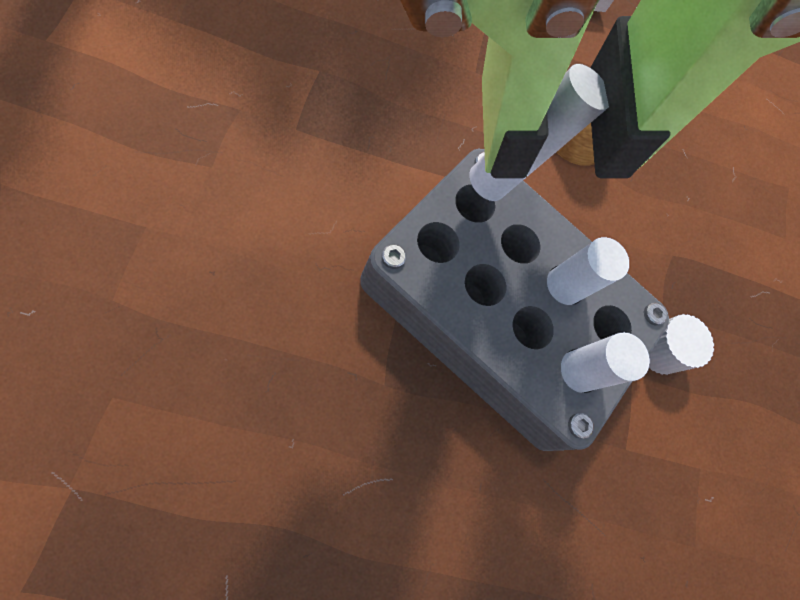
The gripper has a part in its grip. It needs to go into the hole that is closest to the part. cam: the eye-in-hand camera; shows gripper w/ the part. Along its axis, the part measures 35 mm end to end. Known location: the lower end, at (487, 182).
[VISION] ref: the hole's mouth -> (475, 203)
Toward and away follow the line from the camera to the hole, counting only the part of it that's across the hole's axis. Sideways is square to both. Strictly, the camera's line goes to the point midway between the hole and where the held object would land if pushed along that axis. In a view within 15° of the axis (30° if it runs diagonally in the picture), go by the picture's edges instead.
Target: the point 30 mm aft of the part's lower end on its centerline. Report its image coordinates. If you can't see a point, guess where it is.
(572, 103)
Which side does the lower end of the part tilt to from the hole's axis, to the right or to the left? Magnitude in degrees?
left, 8 deg
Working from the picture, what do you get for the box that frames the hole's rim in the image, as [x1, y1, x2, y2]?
[455, 184, 495, 222]
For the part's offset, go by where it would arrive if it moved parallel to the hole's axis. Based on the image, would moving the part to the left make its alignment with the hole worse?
Yes
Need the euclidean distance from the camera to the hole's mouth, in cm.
14.9 cm
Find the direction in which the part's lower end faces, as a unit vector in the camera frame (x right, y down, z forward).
[-0.45, 0.36, 0.82]
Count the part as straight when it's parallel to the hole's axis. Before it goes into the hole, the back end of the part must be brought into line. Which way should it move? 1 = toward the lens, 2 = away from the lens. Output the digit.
1
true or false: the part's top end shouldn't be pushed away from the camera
true
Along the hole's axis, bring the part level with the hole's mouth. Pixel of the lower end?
(472, 202)
